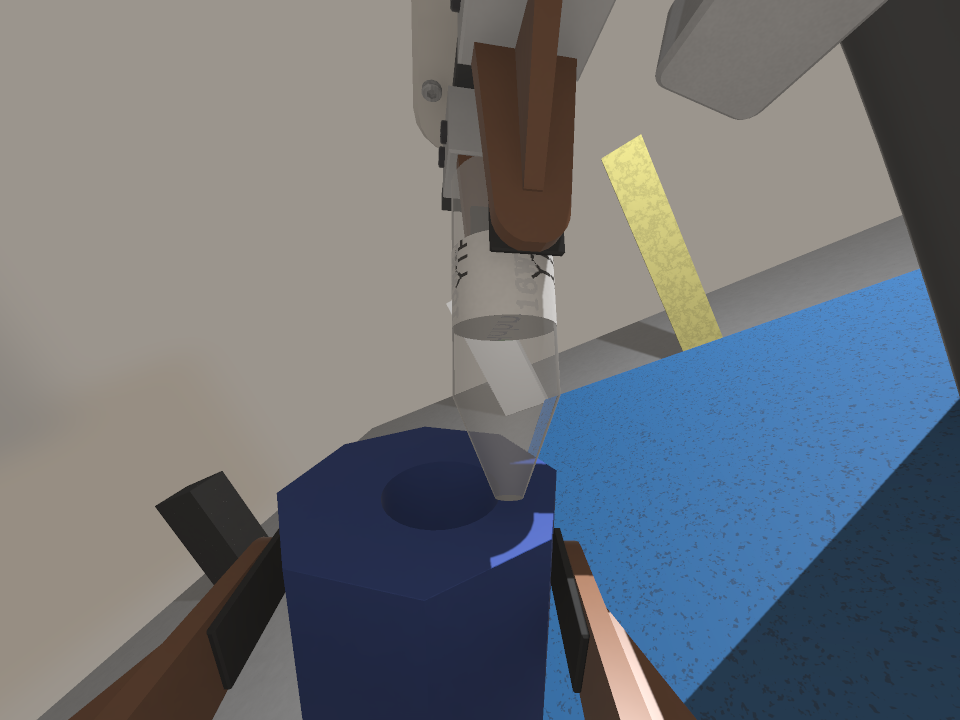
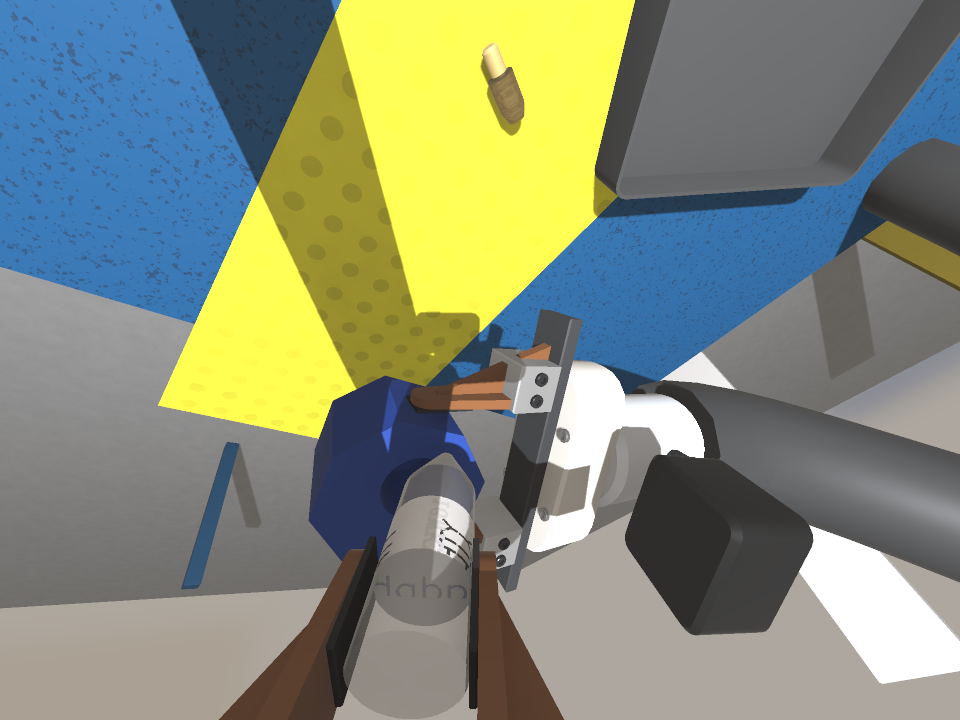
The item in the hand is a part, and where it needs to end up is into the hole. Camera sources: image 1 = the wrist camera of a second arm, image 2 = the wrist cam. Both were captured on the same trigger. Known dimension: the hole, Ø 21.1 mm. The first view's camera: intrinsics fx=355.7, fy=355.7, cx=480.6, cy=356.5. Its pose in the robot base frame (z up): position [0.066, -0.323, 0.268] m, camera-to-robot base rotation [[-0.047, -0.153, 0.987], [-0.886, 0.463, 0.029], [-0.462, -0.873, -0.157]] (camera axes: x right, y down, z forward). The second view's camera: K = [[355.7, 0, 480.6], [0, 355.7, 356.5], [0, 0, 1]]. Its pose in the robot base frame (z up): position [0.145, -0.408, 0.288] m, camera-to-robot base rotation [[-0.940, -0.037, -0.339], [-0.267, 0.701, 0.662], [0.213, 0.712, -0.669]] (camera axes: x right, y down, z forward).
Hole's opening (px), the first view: [441, 490]
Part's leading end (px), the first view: [509, 497]
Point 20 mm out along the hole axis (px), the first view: [439, 383]
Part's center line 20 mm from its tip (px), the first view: [505, 373]
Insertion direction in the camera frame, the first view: [0.00, 0.98, 0.21]
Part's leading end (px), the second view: [446, 459]
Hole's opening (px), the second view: [416, 488]
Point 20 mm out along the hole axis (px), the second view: [432, 539]
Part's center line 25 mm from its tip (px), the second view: [434, 521]
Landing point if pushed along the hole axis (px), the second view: [443, 453]
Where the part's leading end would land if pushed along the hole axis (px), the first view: [508, 513]
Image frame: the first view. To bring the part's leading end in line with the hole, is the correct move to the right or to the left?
Left
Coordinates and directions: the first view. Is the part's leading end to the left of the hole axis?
No
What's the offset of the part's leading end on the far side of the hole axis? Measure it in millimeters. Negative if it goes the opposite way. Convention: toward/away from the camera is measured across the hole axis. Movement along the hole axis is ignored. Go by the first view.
-6.9
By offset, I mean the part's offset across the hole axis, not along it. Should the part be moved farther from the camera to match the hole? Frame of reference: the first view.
Yes
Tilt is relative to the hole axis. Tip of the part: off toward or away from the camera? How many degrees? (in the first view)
Toward, 22°
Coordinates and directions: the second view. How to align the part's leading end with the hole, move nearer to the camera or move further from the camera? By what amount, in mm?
7.5 mm further
